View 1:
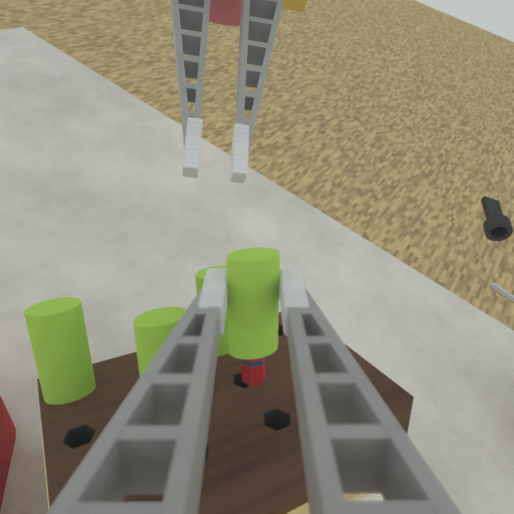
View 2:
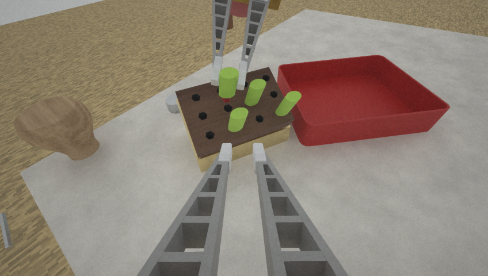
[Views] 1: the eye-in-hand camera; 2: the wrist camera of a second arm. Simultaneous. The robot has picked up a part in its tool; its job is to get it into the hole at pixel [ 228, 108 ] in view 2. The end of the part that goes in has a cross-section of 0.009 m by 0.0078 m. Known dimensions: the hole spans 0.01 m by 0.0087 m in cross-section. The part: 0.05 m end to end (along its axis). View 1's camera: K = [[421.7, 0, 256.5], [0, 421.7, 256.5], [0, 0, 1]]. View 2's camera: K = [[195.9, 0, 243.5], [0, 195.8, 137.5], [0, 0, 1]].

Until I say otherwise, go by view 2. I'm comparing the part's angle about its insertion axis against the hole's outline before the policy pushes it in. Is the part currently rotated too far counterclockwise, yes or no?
No.
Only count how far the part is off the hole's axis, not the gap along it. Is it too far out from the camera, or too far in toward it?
Too far out from the camera, 7.9 mm.
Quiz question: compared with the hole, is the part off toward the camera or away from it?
Away from it
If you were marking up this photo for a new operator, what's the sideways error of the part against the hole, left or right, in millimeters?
Left, 3.3 mm
